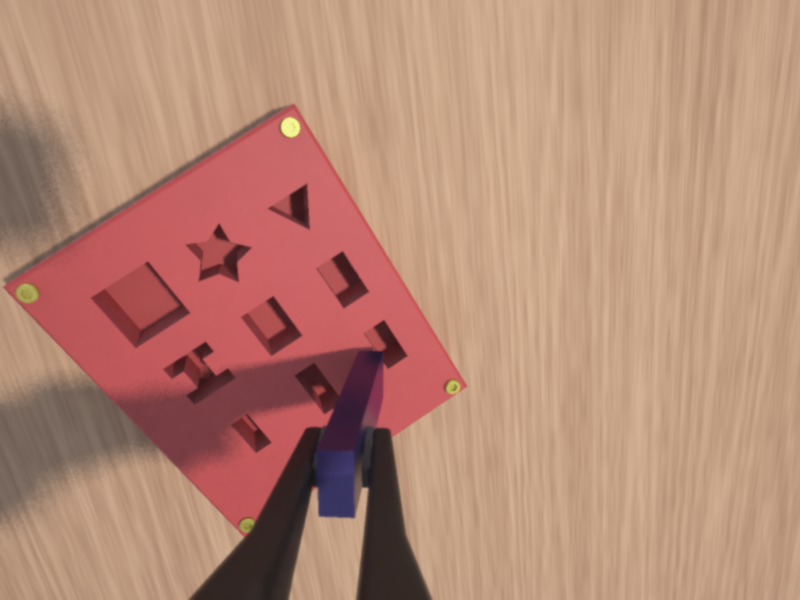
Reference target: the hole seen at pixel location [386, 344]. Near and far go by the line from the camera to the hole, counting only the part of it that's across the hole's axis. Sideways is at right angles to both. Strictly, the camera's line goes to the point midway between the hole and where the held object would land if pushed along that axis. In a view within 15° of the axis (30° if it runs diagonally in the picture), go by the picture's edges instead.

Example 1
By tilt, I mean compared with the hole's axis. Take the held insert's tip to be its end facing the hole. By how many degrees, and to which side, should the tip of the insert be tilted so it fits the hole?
14.5° to the left
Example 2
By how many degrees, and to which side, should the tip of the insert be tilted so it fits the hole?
14.5° to the left
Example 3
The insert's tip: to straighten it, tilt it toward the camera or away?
Toward, by 12.3°.
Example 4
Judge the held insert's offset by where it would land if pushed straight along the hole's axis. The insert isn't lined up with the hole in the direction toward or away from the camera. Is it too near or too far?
Too far
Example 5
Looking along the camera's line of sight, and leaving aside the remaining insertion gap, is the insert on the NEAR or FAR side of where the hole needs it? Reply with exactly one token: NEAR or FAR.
FAR
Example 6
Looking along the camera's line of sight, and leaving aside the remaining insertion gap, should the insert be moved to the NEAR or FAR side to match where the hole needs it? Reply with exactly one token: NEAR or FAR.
NEAR
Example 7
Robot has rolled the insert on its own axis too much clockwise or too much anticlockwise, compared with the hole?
clockwise
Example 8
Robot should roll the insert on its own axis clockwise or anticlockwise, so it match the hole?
anticlockwise
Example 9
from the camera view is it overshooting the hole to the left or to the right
to the left
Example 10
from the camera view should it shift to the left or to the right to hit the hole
to the right
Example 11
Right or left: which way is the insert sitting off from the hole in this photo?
left
